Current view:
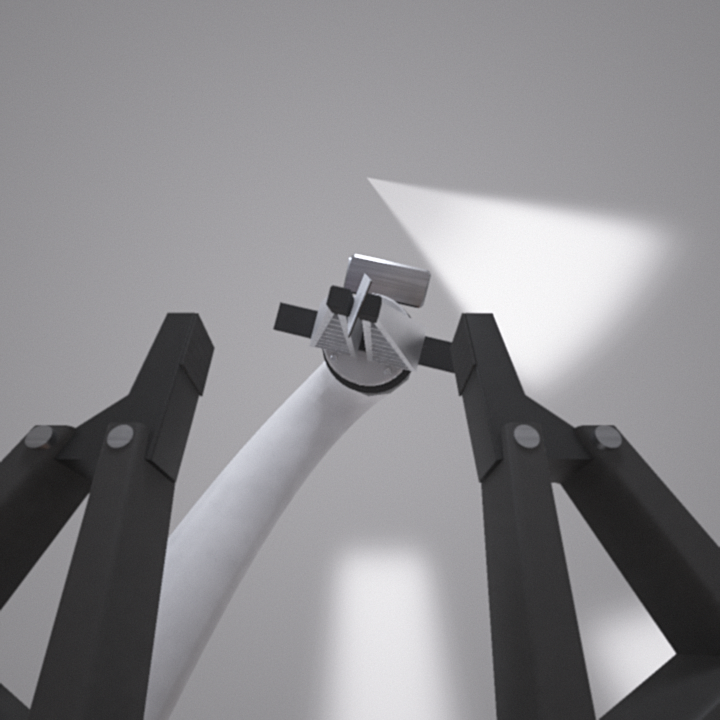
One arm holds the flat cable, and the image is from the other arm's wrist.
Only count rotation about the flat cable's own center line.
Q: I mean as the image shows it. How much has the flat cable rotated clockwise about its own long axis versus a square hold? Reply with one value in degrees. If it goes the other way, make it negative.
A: 10
